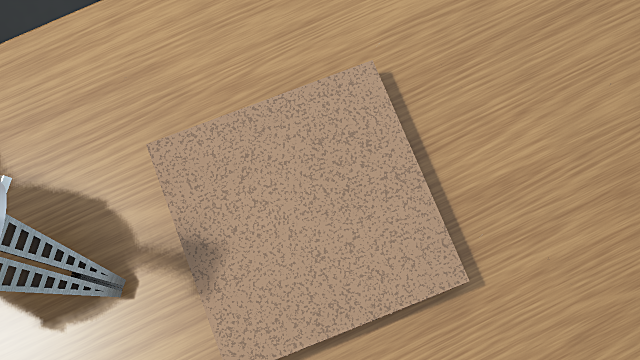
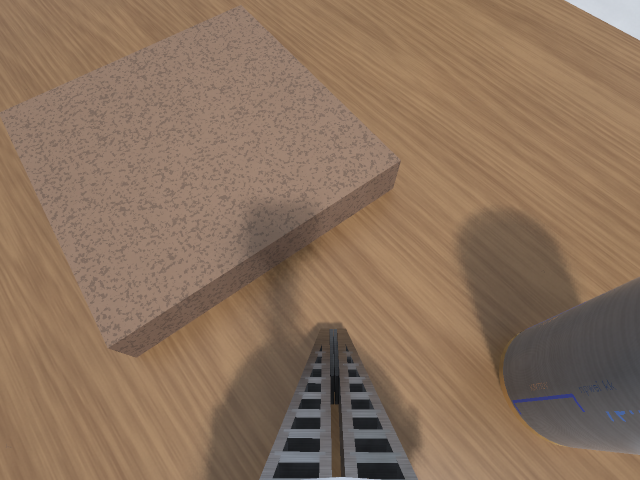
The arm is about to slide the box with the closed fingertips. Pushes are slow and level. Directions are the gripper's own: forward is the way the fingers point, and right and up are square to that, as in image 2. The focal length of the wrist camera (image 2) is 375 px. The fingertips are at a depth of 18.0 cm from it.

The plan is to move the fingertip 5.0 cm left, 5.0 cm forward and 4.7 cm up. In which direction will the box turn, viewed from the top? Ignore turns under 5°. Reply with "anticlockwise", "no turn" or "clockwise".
no turn
